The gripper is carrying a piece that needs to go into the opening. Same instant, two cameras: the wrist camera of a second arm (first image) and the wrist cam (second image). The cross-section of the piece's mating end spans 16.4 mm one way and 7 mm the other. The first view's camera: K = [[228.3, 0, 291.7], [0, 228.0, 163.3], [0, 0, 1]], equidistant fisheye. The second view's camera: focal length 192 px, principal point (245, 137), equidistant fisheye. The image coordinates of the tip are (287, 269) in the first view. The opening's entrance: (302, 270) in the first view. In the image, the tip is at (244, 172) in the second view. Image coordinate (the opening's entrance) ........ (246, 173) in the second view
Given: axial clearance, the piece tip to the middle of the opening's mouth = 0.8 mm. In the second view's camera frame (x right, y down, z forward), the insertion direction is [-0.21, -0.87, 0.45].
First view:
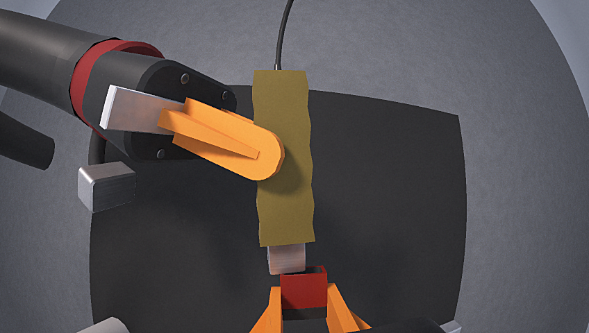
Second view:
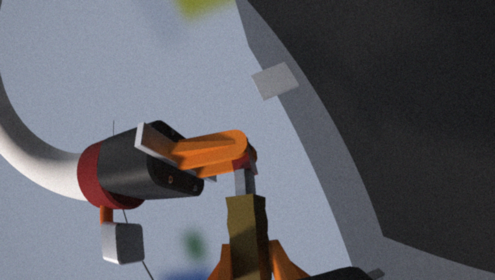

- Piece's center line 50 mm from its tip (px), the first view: (281, 159)
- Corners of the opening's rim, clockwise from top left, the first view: (283, 268), (320, 266), (323, 272), (283, 274)
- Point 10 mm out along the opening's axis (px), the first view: (301, 250)
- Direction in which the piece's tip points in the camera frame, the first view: [0.04, 1.00, 0.02]
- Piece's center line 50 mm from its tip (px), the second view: (251, 252)
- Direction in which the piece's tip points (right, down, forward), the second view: [-0.08, -0.90, 0.43]
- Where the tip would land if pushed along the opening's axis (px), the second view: (244, 170)
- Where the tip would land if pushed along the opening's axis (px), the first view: (287, 271)
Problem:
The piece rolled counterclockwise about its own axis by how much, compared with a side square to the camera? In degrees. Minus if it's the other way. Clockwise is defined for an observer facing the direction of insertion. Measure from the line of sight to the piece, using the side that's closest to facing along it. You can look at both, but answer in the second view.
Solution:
22.3
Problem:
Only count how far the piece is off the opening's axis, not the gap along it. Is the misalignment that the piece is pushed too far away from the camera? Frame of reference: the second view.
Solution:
No
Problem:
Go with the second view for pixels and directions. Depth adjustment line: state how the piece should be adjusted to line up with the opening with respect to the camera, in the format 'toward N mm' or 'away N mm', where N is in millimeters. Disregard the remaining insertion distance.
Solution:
away 7.0 mm
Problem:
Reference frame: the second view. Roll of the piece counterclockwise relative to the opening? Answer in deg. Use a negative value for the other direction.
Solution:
7.4
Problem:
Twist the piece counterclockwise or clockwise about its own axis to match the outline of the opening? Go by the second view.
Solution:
Clockwise
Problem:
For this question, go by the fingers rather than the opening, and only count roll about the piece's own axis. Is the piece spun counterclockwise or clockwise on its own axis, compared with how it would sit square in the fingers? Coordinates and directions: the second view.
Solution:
Counterclockwise
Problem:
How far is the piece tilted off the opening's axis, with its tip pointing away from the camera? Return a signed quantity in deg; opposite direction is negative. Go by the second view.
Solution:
-1.0
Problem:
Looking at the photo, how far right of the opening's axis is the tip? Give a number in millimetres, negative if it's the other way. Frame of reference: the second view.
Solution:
-1.2
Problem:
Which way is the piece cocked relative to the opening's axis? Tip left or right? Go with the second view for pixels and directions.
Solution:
Right
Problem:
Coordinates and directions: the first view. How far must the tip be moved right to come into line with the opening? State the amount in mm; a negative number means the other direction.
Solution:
7.1
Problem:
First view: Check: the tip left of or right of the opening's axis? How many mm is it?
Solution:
Left, 7.1 mm
